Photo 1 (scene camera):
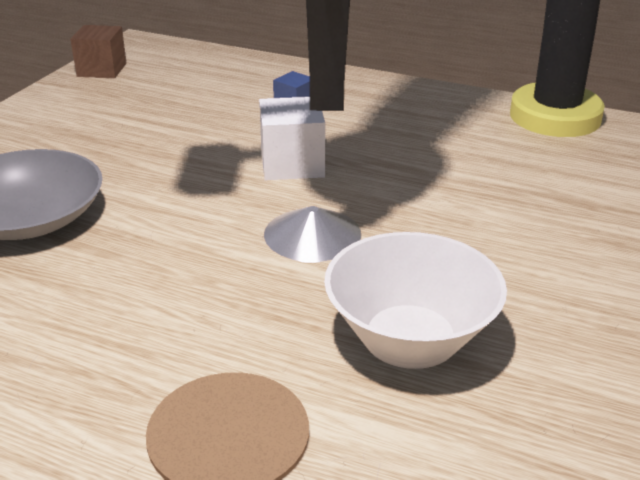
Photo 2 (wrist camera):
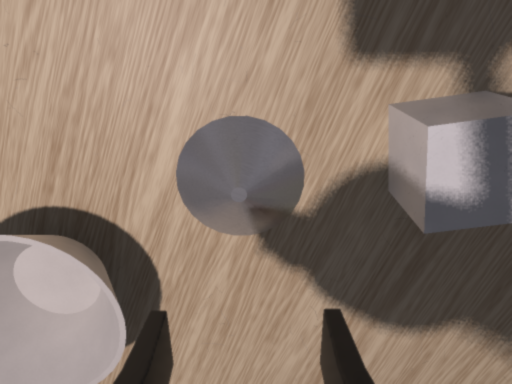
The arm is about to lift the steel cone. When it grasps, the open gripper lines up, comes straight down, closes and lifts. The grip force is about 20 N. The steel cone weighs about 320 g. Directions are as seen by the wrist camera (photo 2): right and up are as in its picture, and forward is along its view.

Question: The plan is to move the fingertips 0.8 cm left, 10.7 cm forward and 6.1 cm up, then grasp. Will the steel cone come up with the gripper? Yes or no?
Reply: No

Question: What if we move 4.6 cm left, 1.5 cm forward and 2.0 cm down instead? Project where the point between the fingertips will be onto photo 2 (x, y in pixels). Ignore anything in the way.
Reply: (122, 378)

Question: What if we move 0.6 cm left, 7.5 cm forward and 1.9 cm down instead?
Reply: (239, 320)

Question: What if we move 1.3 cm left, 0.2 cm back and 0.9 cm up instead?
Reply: (204, 311)

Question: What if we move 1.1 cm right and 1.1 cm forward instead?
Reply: (276, 326)

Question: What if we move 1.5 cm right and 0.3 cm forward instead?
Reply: (289, 334)

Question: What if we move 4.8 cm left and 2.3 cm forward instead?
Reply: (123, 315)

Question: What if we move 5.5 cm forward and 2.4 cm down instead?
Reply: (249, 344)
